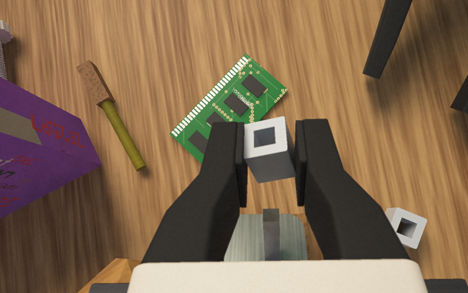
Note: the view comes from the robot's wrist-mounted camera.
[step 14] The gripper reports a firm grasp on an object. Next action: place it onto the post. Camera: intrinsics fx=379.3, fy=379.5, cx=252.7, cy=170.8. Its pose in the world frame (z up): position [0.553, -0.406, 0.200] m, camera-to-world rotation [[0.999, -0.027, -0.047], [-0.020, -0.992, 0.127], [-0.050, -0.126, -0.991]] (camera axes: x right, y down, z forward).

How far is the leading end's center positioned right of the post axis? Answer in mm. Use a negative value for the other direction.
+2
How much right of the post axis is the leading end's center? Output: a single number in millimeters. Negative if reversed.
+2
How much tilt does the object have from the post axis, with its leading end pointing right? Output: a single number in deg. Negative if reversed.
+13.8
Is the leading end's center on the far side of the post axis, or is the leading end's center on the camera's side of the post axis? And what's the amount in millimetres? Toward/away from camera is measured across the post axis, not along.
Far side, 5 mm
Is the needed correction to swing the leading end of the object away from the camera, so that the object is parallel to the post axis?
No
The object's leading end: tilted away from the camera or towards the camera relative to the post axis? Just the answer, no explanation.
Away
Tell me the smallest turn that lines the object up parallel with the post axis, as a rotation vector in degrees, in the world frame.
[-10, 11, -8]
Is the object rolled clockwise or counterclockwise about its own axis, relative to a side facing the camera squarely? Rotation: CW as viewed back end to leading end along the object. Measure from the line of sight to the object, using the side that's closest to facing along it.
Clockwise
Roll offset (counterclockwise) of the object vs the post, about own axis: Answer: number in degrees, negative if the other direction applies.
0.0
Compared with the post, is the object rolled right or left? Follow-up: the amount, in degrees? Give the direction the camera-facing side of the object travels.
0.0°
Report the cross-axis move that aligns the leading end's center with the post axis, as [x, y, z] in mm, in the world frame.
[-2.5, -3.9, 2.9]
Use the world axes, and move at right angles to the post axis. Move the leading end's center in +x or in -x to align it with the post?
-x
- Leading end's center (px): [276, 163]
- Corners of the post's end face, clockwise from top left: [262, 208], [279, 208], [279, 221], [262, 221]
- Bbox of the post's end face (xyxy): [262, 208, 279, 221]
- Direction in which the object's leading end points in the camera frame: [0.29, 0.54, 0.79]
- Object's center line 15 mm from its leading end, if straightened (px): [275, 132]
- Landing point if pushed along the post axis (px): [276, 205]
